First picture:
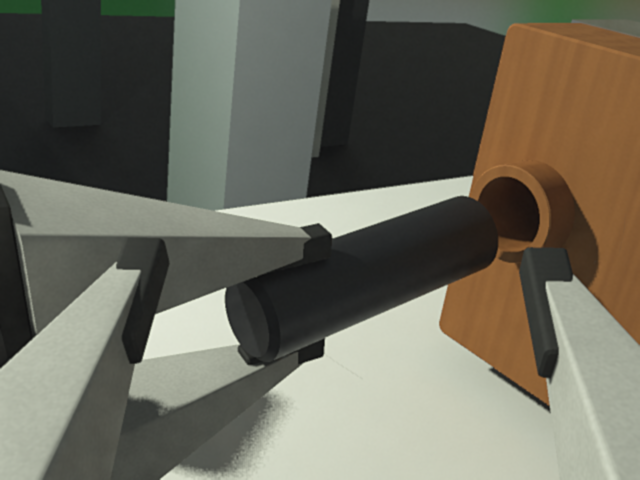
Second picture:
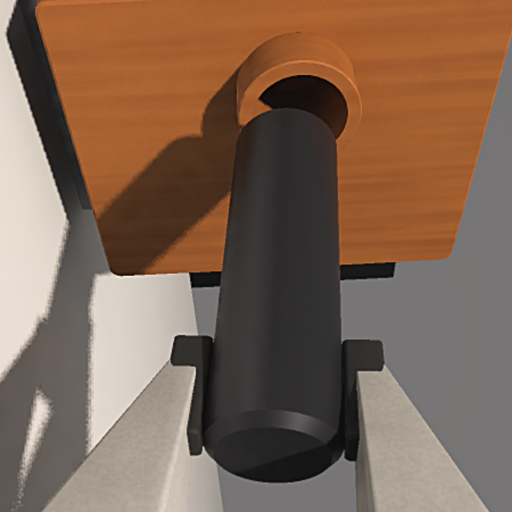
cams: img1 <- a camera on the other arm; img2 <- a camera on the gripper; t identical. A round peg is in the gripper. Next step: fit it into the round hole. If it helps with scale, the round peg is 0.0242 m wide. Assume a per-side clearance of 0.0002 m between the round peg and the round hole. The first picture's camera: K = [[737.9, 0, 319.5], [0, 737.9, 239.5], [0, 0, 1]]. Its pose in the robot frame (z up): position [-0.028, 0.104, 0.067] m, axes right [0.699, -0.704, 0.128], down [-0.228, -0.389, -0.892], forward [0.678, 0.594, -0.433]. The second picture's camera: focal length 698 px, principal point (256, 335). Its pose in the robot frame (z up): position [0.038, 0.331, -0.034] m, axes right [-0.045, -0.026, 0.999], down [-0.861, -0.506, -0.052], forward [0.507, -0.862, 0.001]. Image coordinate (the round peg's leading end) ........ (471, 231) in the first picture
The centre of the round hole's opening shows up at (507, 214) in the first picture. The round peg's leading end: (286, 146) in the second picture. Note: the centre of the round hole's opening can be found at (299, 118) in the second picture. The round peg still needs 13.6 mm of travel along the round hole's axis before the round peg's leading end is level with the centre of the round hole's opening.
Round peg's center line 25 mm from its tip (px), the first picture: (414, 253)
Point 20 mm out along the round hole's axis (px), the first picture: (465, 225)
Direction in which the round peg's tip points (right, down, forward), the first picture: [0.79, -0.26, 0.56]
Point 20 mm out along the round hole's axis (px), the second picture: (306, 168)
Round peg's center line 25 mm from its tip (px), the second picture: (283, 217)
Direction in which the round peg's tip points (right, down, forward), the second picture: [0.05, -0.79, 0.60]
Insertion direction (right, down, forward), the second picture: [-0.04, -0.79, 0.61]
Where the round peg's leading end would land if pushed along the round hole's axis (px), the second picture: (282, 112)
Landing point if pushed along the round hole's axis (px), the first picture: (499, 224)

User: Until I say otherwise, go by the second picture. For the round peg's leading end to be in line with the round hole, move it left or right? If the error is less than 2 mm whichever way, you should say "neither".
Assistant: Right

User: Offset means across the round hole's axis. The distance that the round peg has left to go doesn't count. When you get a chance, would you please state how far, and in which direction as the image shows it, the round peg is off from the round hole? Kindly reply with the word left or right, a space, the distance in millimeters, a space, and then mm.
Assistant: left 4.1 mm

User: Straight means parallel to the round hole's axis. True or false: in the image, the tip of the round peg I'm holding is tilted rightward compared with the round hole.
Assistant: True

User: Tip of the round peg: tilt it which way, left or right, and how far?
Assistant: 5° to the left

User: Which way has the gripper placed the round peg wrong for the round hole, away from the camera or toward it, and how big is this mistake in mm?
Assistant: Toward the camera, 2.3 mm.

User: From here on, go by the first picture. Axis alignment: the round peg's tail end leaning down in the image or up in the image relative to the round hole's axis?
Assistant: Down
